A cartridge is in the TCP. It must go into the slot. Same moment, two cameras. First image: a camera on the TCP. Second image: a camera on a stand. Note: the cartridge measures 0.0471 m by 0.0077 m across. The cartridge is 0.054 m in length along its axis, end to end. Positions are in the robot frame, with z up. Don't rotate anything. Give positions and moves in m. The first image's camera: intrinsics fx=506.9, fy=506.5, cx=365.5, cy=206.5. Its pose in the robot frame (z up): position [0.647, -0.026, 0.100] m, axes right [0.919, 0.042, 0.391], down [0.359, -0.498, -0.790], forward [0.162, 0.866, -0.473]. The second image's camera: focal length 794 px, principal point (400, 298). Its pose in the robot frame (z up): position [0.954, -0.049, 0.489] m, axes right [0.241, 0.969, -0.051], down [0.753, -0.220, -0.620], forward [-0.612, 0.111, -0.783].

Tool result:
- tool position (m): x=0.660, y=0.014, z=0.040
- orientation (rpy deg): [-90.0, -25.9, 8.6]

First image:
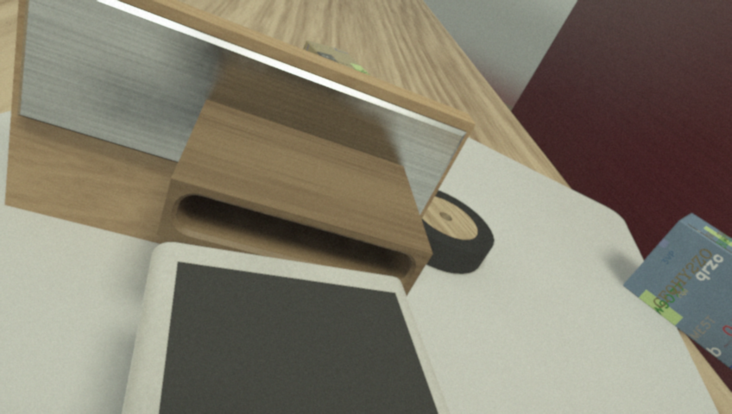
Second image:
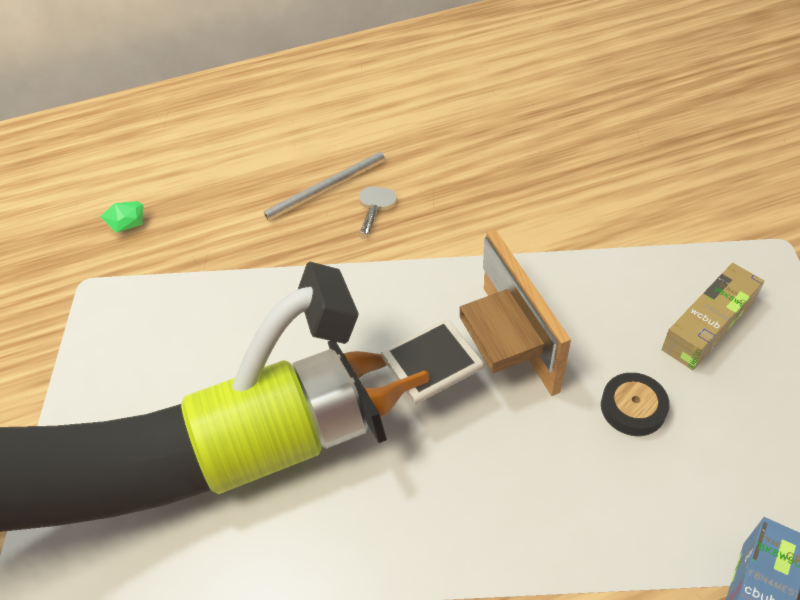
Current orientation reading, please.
[-90.0, -25.9, 8.6]
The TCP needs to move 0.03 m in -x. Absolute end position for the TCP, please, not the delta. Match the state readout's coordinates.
x=0.630, y=0.014, z=0.040
